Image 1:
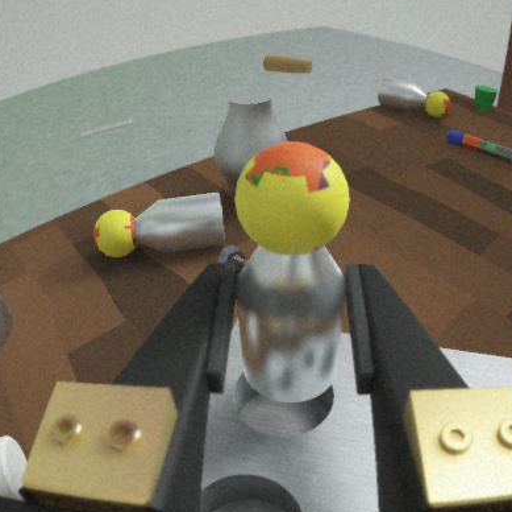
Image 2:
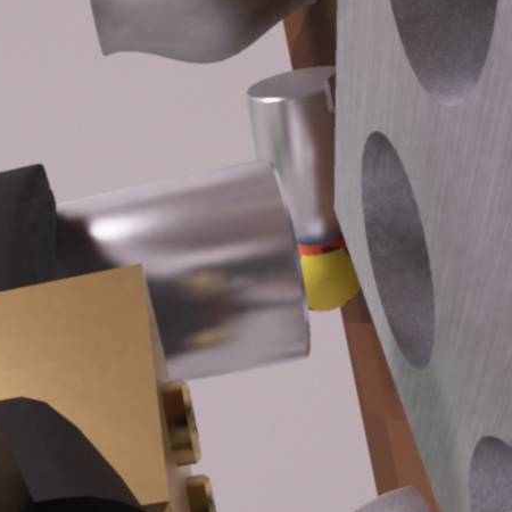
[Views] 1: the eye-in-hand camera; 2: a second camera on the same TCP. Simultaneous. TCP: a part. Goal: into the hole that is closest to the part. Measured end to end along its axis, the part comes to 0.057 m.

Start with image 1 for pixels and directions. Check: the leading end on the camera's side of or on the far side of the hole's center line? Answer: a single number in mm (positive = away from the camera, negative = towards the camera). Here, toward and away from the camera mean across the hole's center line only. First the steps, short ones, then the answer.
Image 1: leading end at (290, 365), hole at (283, 393)
Image 2: leading end at (287, 259), hole at (394, 251)
Let g be the gap along the axis, d the offset away from image 1's camera, and s the offset to the right in image 1
s ≈ 1.7 mm
In image 1 it looks 7.0 mm out along the axis: 0.59 g + 0.8 d - 0.01 s = 7.0
In image 2 it looks 11.0 mm out along the axis: 0.98 g + 0.17 d - 0.14 s = 11.0
Solving: g = 11.4 mm, d = 0.4 mm
=> +0.4
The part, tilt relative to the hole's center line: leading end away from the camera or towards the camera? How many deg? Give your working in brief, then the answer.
If it were straight, the part would be seen about 40° from end-on
It's seen about 40° from end-on
Its back end leans 40 - 40 = 0°
=> 0°
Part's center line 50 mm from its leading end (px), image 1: (292, 183)
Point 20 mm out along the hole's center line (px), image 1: (283, 343)
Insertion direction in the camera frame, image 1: [-0.01, 0.75, 0.66]
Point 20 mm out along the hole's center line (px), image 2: (215, 286)
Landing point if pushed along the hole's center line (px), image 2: (393, 238)
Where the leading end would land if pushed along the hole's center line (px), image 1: (289, 393)
